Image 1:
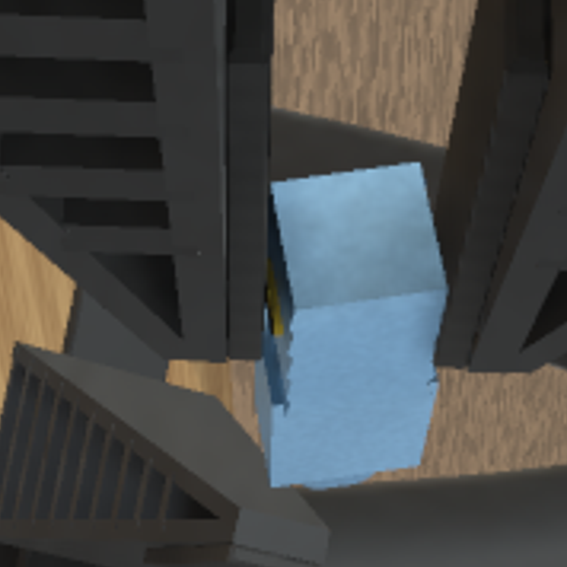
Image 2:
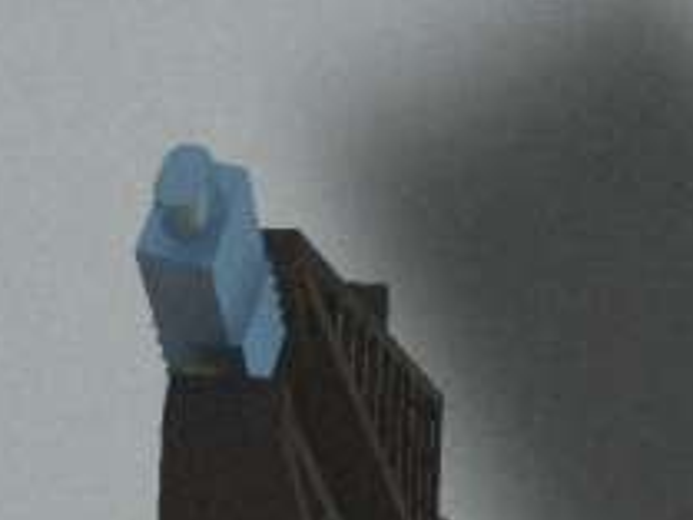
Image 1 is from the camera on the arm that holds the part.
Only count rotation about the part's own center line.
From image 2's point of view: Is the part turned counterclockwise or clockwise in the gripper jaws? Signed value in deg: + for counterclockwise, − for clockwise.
-11
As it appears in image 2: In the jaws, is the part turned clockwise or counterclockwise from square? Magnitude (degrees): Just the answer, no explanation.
Clockwise, 11 degrees
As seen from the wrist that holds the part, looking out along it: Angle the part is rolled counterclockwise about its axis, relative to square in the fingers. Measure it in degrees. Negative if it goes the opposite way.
11
